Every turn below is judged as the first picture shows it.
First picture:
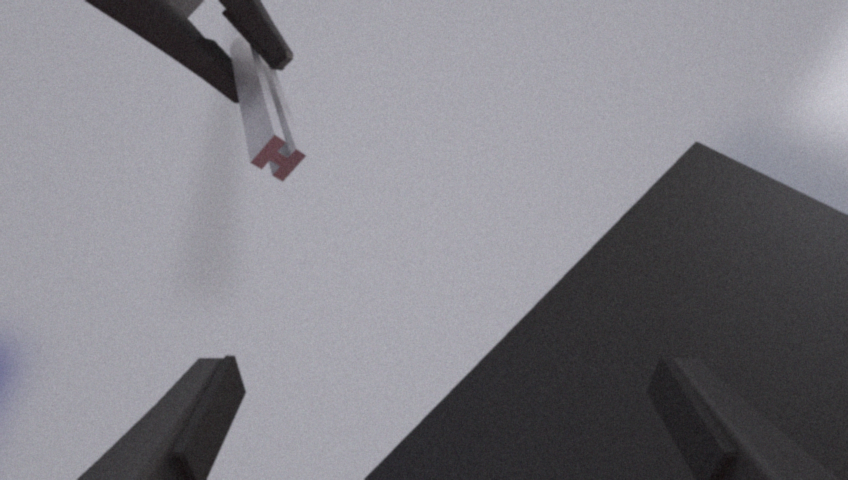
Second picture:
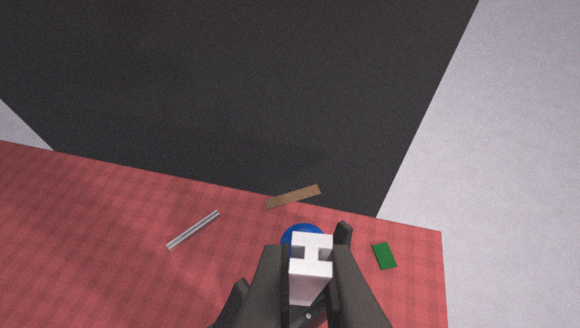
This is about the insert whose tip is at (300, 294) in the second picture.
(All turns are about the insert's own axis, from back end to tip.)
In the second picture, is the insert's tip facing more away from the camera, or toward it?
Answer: Away

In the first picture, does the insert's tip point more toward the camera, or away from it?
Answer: Toward

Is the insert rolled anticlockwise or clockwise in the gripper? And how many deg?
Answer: Anticlockwise, 5.4°
